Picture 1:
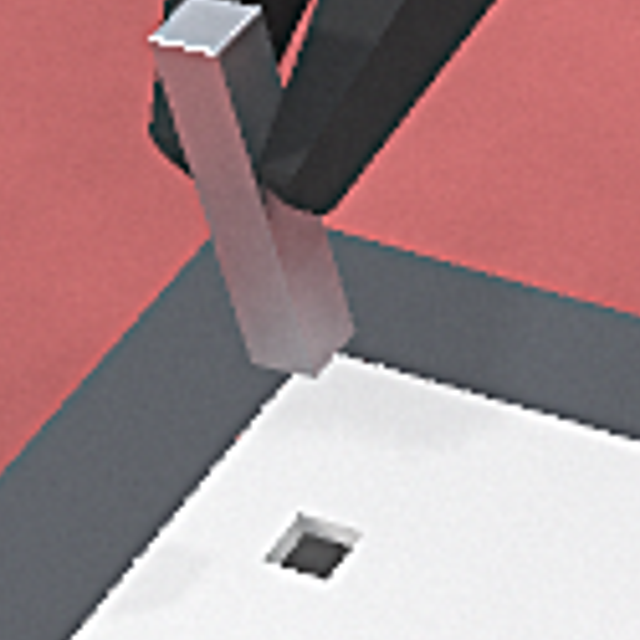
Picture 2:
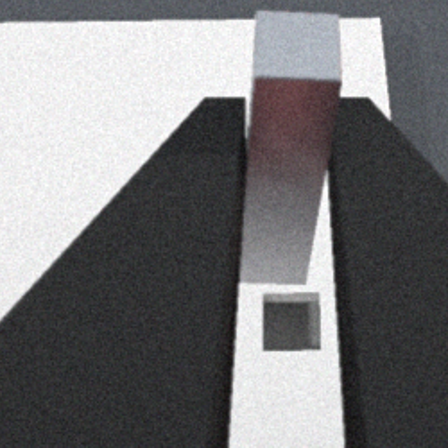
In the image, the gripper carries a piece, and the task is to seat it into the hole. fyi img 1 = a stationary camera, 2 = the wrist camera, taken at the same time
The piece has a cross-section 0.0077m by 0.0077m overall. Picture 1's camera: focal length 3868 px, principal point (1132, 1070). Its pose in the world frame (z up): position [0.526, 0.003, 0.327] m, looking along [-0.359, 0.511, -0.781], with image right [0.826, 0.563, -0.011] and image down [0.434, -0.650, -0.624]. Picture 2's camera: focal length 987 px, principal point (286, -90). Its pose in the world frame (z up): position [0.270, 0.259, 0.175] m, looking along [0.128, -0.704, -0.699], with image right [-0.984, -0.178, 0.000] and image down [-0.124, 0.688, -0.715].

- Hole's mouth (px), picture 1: (313, 546)
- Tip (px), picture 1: (303, 348)
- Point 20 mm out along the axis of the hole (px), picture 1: (279, 405)
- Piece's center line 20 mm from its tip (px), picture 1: (255, 190)
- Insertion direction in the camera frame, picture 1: [0.01, 0.62, 0.78]
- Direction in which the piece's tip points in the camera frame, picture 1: [0.08, 0.64, 0.76]
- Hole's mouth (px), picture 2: (291, 321)
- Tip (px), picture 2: (272, 253)
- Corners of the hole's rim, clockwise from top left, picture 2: (262, 293), (319, 292), (322, 350), (262, 351)
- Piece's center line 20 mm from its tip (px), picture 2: (283, 161)
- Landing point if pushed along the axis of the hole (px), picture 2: (274, 343)
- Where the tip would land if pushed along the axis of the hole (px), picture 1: (347, 534)
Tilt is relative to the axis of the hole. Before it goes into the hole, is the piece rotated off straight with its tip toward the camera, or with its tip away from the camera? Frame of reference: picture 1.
It's rotated with its tip toward the camera.
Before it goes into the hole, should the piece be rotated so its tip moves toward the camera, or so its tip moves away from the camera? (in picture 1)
It should be rotated so its tip moves away from the camera.
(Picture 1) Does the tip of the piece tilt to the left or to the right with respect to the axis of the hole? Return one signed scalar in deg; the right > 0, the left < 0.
3
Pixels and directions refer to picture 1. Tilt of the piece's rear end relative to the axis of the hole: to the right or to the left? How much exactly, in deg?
3 degrees left
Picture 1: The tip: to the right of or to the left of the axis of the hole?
Right
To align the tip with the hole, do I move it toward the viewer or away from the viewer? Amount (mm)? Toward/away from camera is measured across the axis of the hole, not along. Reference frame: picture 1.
1 mm toward
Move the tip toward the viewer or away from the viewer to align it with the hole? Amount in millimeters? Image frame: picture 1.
1 mm toward
